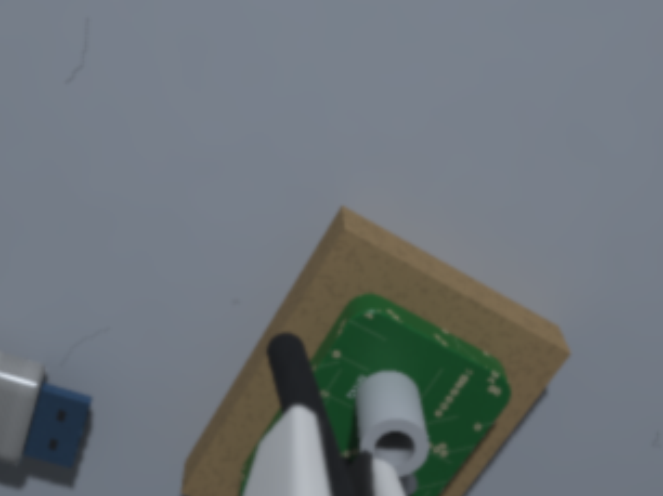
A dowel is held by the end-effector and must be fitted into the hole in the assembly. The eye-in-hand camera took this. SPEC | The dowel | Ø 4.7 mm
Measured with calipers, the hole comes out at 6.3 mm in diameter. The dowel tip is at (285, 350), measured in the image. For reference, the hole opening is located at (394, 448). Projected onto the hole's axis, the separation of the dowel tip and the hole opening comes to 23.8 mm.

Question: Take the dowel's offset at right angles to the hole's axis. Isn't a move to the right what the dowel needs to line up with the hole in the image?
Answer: Yes
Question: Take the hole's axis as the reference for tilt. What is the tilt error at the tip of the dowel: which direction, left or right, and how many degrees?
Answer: Left, 7°
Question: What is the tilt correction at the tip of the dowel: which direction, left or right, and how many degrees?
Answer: Right, 7°
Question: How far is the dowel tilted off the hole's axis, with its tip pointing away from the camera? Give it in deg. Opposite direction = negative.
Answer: 4
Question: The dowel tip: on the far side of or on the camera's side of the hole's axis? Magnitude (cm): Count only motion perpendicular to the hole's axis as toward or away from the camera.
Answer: 3.0 cm to the camera's side
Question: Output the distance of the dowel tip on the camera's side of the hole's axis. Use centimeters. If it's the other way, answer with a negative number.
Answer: 3.0
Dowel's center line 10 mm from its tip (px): (295, 383)
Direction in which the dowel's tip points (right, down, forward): [-0.14, -0.46, 0.87]
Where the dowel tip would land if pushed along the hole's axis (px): (285, 273)
